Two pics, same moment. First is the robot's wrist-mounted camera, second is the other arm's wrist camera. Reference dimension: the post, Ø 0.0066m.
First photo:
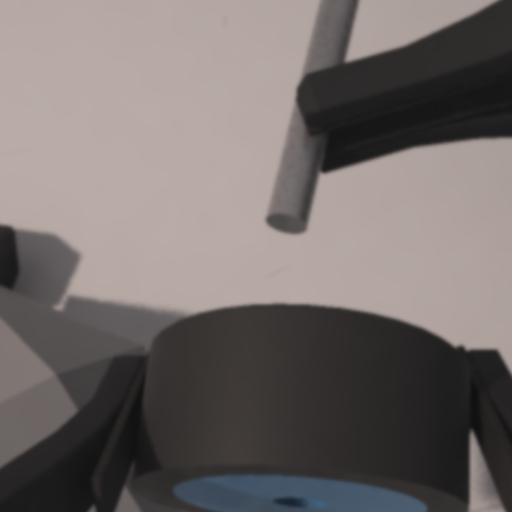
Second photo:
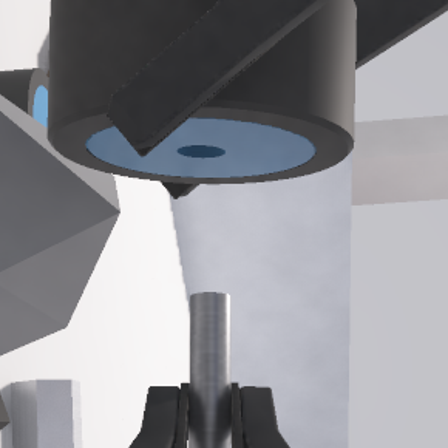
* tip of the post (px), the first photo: [286, 224]
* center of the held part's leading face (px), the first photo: [310, 363]
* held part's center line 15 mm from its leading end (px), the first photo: [302, 462]
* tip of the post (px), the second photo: [210, 296]
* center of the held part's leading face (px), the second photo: [201, 151]
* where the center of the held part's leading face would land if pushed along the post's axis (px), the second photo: [200, 284]
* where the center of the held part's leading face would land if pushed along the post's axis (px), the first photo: [337, 236]
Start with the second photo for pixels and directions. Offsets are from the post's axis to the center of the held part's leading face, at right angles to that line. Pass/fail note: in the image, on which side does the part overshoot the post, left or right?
Left
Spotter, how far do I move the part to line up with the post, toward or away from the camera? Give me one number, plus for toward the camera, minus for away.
-8 mm
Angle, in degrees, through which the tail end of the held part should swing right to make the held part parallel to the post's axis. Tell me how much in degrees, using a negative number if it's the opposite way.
-0.8
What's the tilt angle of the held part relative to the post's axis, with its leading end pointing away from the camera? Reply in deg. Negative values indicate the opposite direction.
+7.6
